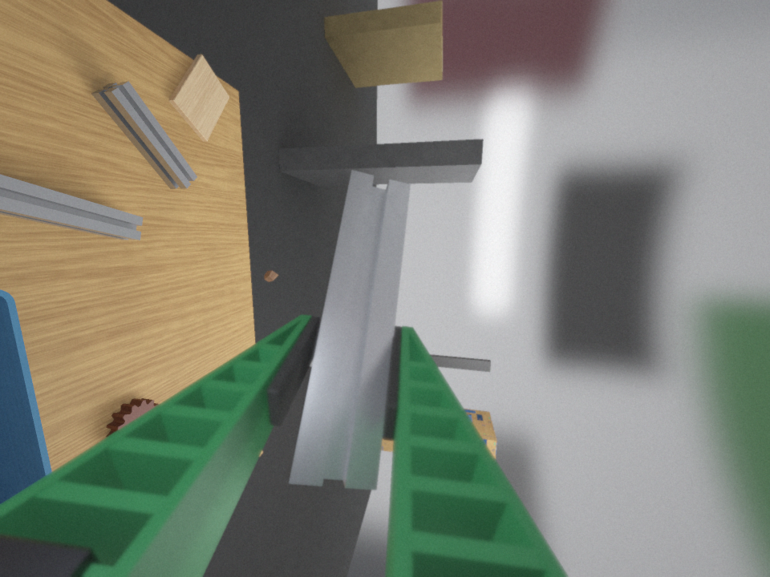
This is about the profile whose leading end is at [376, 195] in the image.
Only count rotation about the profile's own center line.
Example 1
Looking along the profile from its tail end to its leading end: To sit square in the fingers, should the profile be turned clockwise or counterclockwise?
Counterclockwise
